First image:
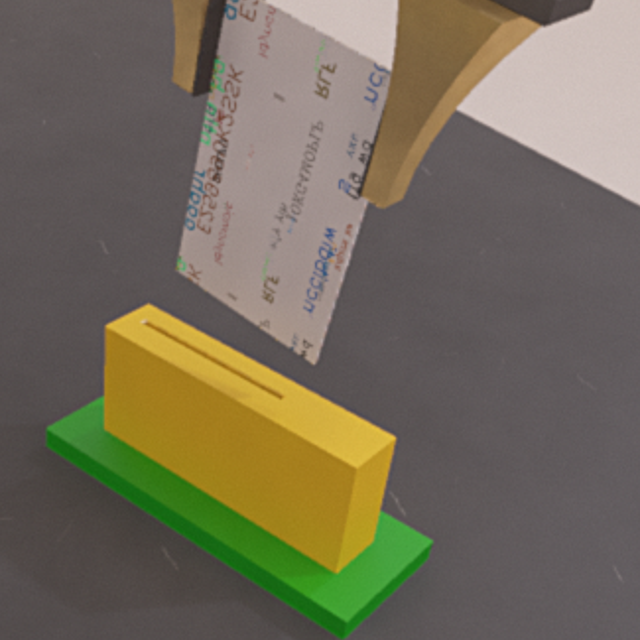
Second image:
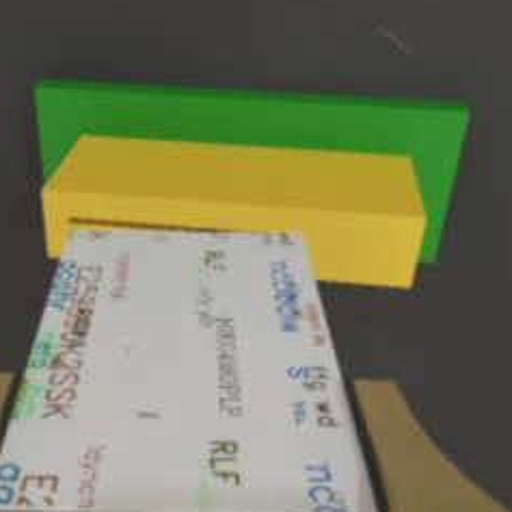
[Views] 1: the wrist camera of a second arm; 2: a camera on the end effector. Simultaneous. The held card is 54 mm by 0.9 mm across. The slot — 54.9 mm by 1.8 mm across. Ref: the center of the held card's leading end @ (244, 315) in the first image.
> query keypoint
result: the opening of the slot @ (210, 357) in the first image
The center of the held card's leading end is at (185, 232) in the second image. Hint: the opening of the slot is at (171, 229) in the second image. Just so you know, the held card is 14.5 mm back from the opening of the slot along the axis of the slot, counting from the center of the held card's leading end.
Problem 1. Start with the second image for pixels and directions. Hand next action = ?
Tilt the held card's tail end 7° to the left and 3° away from the viewer, pivoting on its tip. Shift the held card 3.5 mm to the left and 8.1 mm away from the viewer. Then guide it straight in.
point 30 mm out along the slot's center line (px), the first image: (218, 269)
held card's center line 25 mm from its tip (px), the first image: (262, 243)
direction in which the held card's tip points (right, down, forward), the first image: [-0.22, 0.71, 0.67]
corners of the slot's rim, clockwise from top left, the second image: (69, 218), (277, 234), (276, 241), (69, 224)
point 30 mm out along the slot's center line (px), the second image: (149, 290)
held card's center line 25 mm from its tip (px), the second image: (184, 287)
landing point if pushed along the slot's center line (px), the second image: (194, 206)
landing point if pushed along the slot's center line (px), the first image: (239, 357)
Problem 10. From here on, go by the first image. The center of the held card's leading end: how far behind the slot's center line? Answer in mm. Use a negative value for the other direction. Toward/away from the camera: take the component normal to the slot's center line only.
1.9
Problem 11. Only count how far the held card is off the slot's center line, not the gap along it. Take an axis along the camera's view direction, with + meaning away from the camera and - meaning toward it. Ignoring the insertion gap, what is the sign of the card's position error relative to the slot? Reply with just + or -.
+
